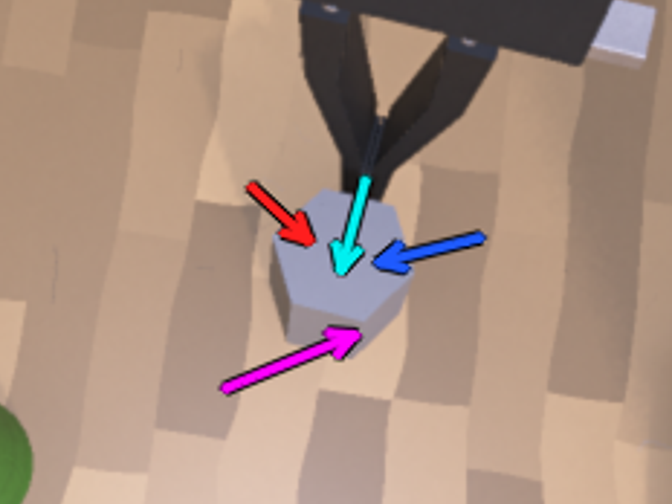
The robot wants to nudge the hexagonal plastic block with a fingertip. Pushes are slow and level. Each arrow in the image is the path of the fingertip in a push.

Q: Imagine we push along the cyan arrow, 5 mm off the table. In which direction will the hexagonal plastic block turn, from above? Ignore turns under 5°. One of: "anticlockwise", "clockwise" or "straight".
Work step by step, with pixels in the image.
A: The push goes from [365, 179] to [341, 269].
In the image, it goes mostly down.
The center of mass is at [338, 276]. Projected to the push's height, it's at [334, 292].
The push's line passes through the center of mass.
Pushing down, through the center of mass, slides it with almost no turn.
Answer: straight
